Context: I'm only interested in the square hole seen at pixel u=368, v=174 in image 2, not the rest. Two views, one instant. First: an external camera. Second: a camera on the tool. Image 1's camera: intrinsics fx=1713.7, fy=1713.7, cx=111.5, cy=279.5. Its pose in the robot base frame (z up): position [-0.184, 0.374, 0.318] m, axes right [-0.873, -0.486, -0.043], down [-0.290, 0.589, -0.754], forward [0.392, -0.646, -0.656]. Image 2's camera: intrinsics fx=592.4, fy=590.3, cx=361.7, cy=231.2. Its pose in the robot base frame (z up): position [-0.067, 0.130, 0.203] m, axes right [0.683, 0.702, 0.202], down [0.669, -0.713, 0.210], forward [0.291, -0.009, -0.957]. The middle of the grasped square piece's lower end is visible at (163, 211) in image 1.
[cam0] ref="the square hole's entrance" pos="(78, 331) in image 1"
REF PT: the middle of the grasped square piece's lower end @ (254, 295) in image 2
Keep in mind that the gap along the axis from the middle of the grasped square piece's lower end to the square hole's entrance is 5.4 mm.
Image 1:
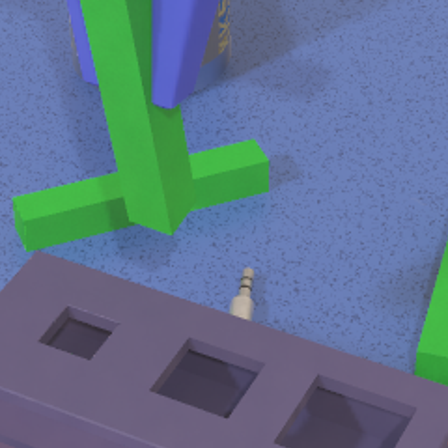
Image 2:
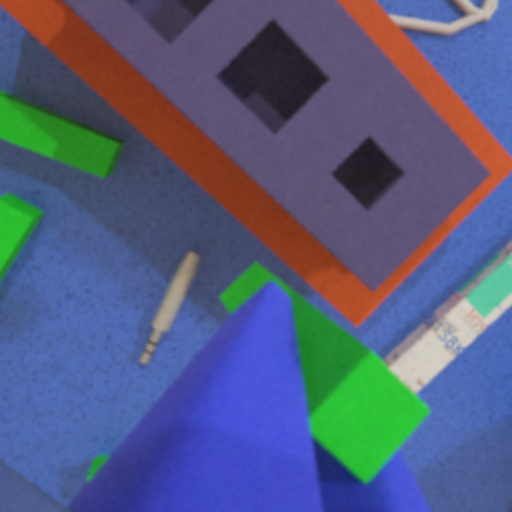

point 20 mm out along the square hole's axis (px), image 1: (73, 262)
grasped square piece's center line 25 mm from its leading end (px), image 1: (148, 136)
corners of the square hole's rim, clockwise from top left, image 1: (67, 305), (119, 322), (89, 359), (37, 341)
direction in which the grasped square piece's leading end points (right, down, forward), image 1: [0.16, 0.64, 0.75]
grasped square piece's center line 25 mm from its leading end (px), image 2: (277, 319)
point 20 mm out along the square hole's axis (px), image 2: (388, 185)
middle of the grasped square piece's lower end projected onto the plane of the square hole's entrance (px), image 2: (254, 288)
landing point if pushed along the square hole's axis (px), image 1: (163, 229)
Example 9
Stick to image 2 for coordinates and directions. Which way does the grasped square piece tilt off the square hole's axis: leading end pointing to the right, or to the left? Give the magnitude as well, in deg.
left, 9°
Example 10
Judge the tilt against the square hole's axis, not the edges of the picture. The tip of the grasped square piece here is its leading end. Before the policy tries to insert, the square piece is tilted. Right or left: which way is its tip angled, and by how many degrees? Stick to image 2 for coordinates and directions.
Left, 9 degrees
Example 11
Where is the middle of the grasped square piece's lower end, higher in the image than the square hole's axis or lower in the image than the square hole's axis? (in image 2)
lower
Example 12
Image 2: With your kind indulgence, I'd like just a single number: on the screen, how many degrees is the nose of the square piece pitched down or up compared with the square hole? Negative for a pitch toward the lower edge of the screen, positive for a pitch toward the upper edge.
-6°
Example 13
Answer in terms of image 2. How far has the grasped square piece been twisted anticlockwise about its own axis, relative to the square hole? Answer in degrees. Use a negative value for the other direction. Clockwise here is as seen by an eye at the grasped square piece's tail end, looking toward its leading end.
-3
